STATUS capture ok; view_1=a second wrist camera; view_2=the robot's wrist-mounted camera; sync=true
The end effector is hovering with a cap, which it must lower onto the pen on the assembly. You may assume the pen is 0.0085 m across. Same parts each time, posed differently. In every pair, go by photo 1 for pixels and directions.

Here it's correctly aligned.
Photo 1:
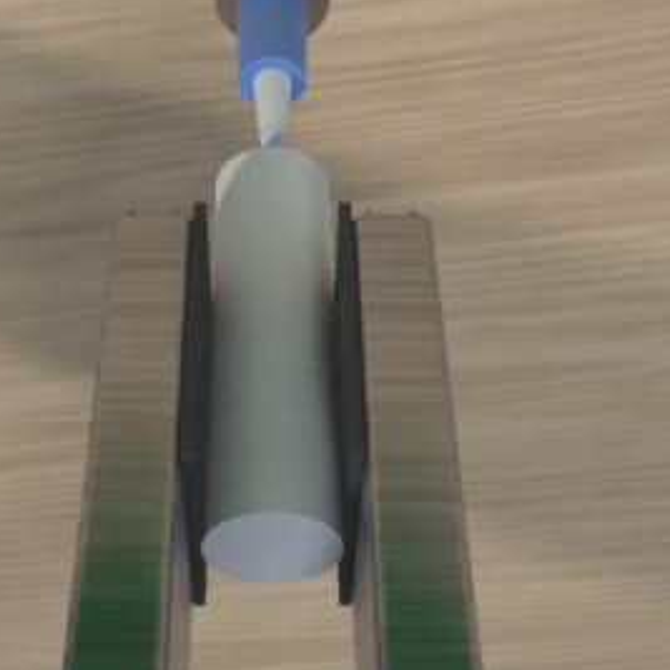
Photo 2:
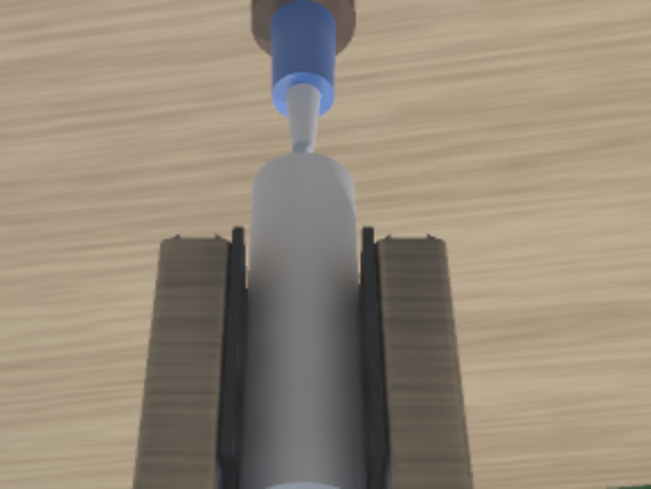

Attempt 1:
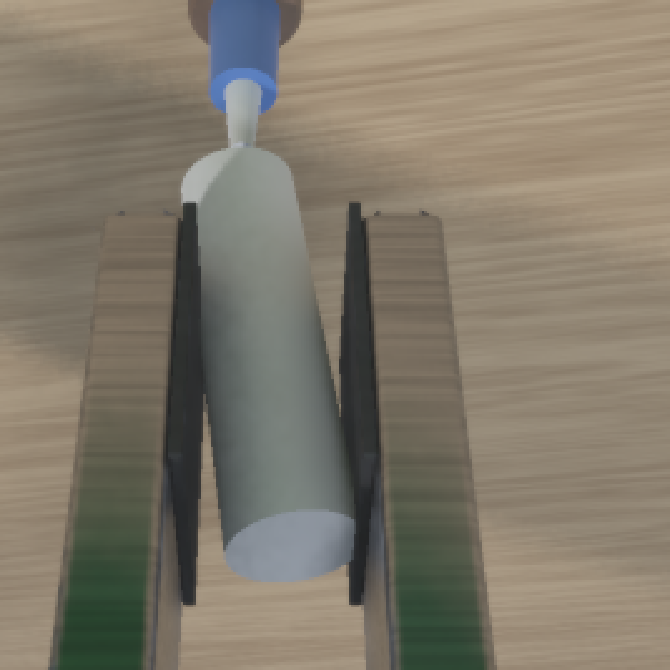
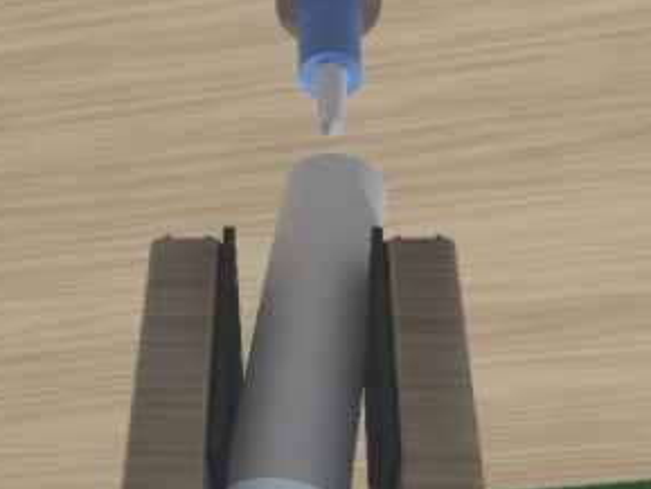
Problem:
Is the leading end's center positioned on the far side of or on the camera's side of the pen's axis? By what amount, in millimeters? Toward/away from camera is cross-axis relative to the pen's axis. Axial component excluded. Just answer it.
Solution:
Camera's side, 2.4 mm
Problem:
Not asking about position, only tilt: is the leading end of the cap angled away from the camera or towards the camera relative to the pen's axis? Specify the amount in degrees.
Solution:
0°
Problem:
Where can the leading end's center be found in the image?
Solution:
(236, 184)

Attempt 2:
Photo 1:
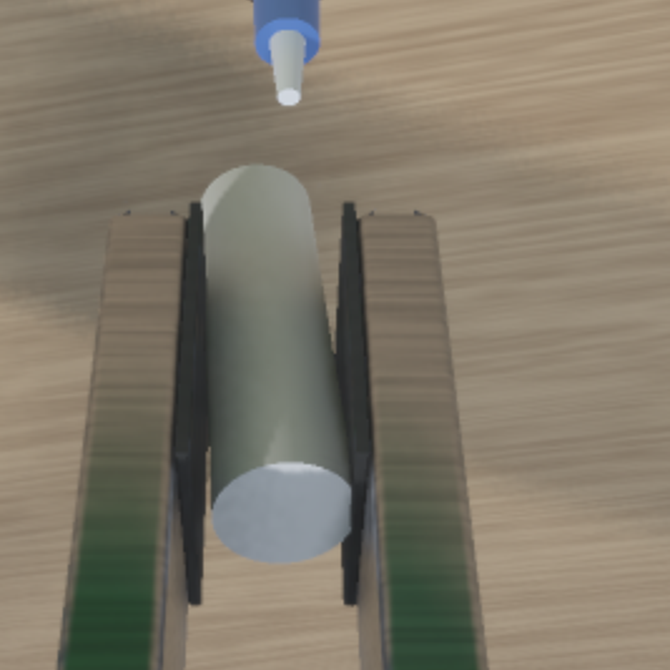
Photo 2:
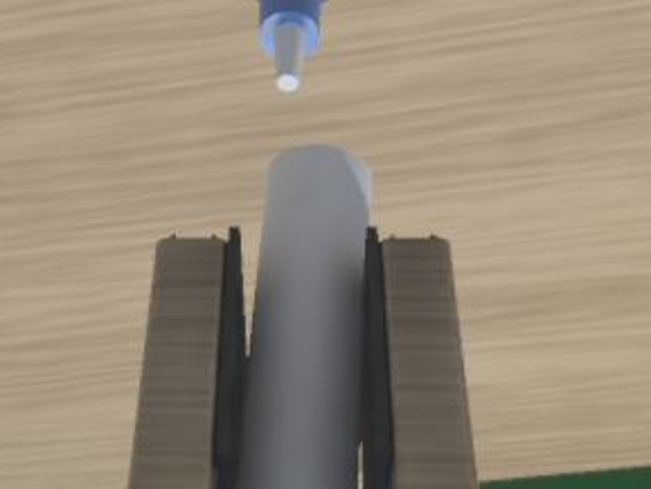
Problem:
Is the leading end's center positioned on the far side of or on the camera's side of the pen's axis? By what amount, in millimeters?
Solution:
Far side, 0.6 mm
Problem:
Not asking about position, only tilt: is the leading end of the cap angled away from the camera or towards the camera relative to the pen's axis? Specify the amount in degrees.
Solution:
Away, 12°
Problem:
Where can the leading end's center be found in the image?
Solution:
(254, 209)

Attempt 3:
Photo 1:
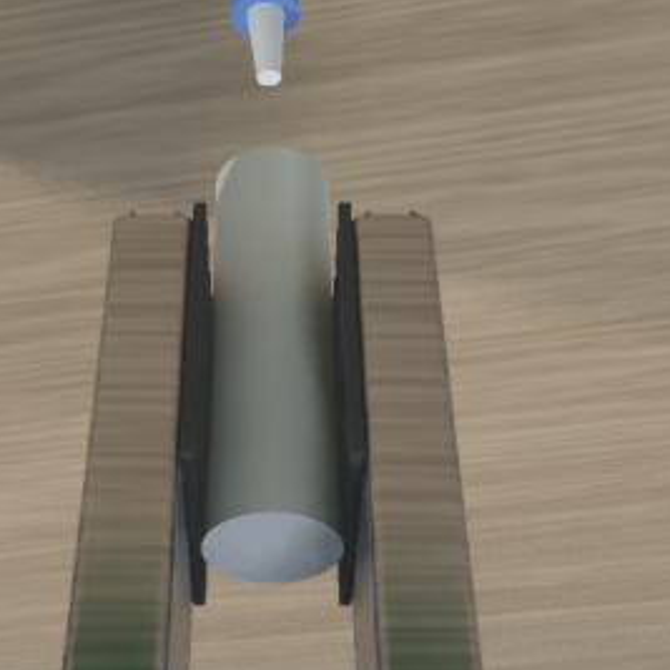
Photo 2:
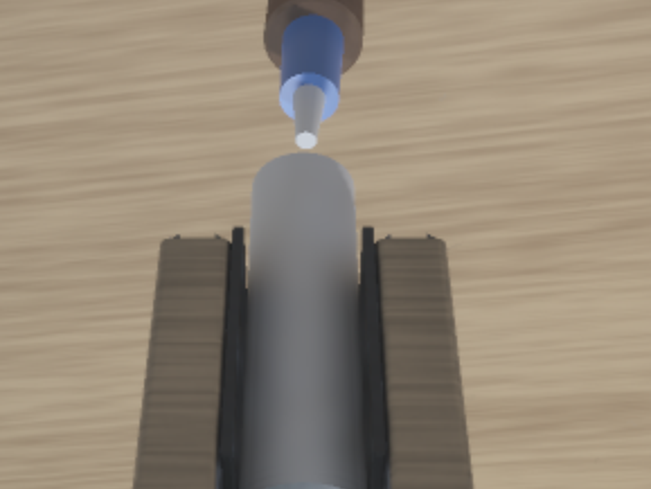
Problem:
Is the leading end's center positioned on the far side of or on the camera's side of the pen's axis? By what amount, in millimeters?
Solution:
Far side, 2.4 mm
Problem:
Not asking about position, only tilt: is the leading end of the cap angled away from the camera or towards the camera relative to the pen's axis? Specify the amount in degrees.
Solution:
Away, 7°
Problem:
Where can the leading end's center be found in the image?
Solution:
(272, 184)
